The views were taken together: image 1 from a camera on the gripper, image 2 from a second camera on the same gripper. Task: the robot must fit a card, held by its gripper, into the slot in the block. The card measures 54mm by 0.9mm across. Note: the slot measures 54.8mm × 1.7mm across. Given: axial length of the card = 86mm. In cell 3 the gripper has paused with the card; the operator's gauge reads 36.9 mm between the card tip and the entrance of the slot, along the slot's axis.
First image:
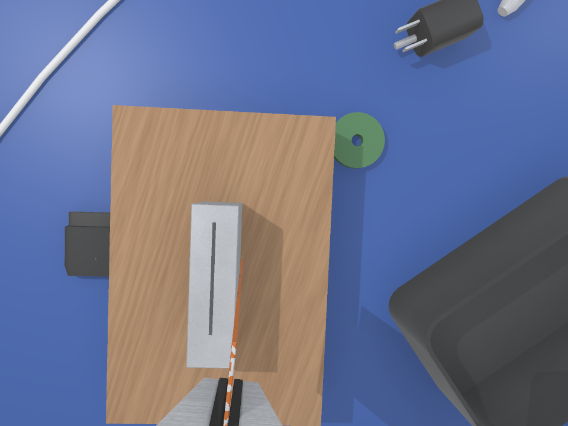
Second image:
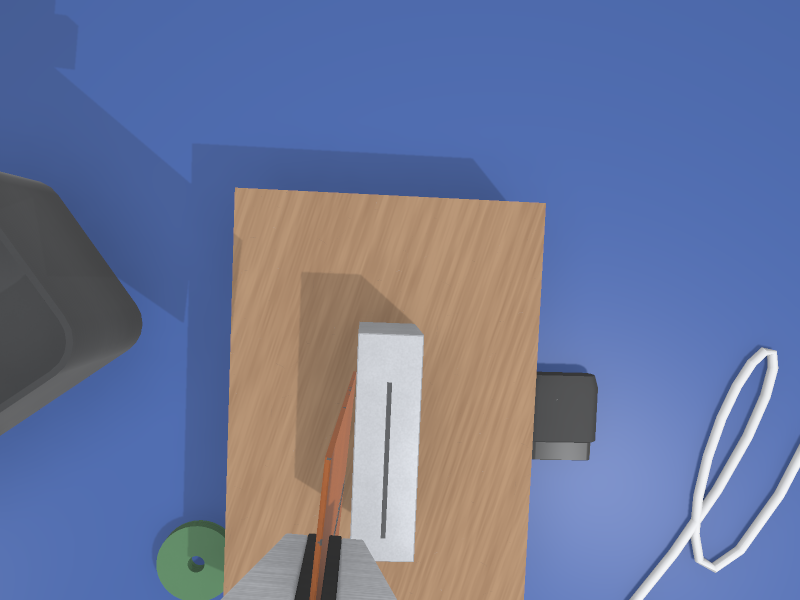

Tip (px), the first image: x=234, y=324
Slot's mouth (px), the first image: x=212, y=279
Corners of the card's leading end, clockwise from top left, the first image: x=240, y=261, x=242, y=262, x=229, y=386, x=227, y=386
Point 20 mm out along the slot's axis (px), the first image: x=207, y=288
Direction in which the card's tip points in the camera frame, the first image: [-0.08, -0.09, 0.99]
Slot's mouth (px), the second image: x=386, y=460
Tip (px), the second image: x=344, y=465
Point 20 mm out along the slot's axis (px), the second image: x=388, y=481
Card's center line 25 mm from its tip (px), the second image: x=338, y=496
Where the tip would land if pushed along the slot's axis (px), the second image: x=348, y=430
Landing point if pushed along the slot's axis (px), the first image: x=239, y=300
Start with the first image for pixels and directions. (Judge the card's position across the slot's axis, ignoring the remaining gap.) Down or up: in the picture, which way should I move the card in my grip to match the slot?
up
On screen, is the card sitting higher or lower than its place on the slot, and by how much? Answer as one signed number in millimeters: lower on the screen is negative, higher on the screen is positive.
-10.8 mm
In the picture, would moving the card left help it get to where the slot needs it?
Yes
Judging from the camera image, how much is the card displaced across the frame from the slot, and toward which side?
12.9 mm toward the right
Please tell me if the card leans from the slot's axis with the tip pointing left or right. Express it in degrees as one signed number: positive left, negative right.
1
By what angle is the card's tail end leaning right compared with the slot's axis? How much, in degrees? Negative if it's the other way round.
1
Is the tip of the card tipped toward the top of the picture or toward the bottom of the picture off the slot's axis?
Up
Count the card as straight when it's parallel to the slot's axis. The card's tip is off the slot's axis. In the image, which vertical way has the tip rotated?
Up
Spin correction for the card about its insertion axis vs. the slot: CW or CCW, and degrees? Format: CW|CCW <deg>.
CCW 4
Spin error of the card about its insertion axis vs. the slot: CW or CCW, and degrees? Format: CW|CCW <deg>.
CW 4
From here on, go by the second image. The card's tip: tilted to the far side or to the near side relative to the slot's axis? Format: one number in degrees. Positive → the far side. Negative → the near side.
2
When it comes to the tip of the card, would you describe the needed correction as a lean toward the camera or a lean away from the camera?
Toward
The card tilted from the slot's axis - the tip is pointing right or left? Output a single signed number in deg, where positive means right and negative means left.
1
